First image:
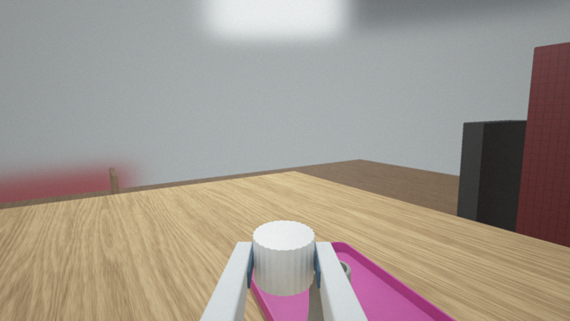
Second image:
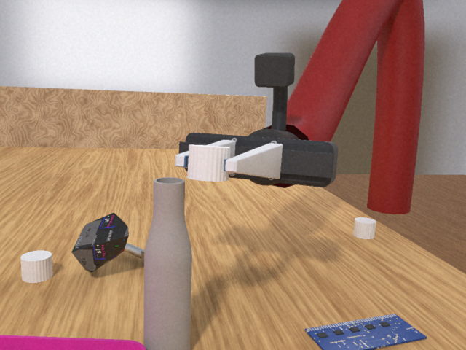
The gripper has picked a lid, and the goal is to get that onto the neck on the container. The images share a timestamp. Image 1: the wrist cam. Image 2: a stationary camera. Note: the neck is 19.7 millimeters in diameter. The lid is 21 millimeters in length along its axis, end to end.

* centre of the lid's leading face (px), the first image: x=283, y=276
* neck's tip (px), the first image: x=329, y=267
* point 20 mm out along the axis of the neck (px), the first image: x=330, y=227
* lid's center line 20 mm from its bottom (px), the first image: x=283, y=235
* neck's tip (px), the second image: x=169, y=180
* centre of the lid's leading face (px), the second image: x=207, y=178
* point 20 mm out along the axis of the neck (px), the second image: x=169, y=148
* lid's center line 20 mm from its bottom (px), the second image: x=209, y=147
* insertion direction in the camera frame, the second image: [-0.04, 0.98, 0.20]
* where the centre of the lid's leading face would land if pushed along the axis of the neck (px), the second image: x=207, y=181
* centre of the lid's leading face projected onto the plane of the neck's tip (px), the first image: x=283, y=279
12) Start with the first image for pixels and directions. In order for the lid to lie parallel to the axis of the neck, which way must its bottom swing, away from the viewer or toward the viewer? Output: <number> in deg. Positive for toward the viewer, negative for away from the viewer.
6.0
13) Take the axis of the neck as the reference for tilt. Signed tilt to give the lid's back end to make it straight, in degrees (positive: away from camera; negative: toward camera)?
+6.0°
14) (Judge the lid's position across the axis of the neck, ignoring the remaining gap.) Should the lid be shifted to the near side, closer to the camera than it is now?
No
